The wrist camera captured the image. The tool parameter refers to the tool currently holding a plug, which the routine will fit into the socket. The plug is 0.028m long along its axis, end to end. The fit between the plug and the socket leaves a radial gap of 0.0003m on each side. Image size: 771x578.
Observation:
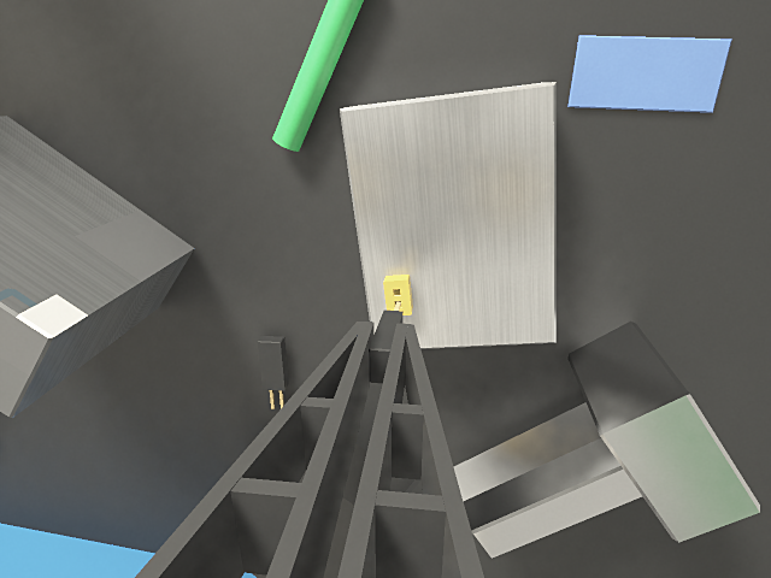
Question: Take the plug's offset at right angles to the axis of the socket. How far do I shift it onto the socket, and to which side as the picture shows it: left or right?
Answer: 1.0 mm to the left
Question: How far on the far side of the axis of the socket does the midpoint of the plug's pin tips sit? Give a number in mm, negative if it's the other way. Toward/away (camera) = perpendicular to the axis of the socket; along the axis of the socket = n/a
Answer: -2.0
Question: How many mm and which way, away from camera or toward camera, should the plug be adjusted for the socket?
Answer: 2.0 mm away from the camera.
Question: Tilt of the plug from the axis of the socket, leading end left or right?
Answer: Right
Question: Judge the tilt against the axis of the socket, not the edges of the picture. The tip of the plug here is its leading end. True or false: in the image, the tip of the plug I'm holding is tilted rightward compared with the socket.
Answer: True
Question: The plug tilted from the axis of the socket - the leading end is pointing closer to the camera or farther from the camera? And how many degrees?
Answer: Closer, 1°
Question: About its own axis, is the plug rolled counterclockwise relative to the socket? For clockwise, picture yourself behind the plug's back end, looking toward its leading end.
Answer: No
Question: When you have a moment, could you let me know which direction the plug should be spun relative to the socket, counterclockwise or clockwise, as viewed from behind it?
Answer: Counterclockwise
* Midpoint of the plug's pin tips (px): [398, 310]
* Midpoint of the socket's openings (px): [397, 298]
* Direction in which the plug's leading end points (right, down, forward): [0.16, -0.37, 0.91]
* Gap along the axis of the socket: 11.5 mm
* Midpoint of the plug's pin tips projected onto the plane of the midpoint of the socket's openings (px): [403, 292]
